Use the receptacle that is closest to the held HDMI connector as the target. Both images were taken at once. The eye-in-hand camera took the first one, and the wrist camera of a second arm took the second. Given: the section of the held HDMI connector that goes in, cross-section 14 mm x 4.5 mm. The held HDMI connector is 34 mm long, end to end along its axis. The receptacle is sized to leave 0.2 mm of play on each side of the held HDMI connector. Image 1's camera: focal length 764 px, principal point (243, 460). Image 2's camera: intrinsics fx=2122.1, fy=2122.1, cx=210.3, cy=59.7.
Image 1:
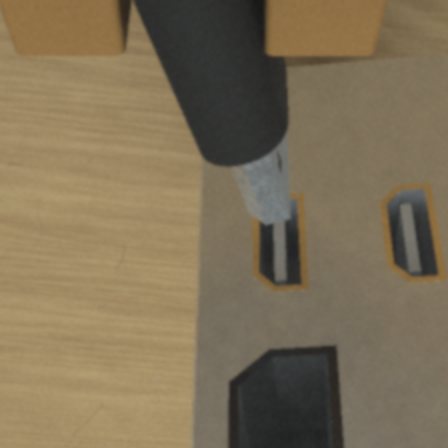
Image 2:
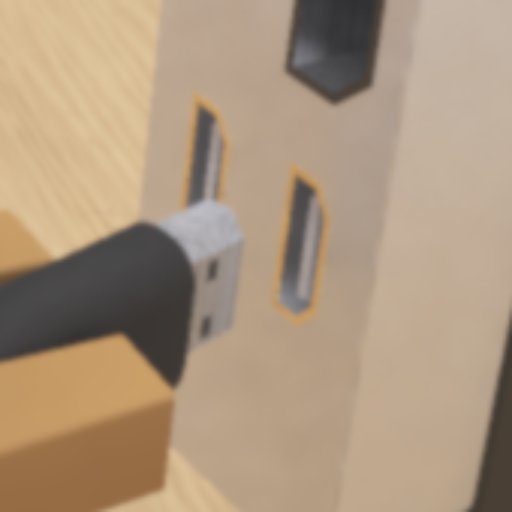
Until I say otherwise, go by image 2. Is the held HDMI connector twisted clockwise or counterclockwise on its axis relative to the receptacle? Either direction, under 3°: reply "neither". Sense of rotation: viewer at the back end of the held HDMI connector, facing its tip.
neither

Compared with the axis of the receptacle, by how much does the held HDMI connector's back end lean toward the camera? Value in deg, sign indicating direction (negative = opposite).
10

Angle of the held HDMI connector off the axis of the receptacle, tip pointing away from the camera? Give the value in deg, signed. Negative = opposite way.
10

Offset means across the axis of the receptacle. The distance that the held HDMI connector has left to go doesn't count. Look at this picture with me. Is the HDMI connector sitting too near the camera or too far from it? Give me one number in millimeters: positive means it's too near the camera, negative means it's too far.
+0.8 mm

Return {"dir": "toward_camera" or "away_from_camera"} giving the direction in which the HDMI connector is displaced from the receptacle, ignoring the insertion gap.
{"dir": "toward_camera"}
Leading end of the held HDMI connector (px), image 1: (269, 179)
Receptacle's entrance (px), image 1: (279, 241)
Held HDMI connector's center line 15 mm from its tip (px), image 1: (225, 57)
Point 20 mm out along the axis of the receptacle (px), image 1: (268, 94)
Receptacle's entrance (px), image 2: (302, 250)
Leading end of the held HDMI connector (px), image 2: (221, 272)
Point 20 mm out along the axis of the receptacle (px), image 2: (129, 302)
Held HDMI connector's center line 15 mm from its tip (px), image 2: (109, 329)
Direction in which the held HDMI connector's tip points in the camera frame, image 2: [0.66, -0.27, 0.70]
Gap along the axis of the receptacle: 10.1 mm
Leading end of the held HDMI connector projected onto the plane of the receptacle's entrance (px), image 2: (306, 246)
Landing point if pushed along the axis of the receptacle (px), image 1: (275, 245)

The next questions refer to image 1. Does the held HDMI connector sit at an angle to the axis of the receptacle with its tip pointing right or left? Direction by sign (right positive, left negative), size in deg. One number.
12
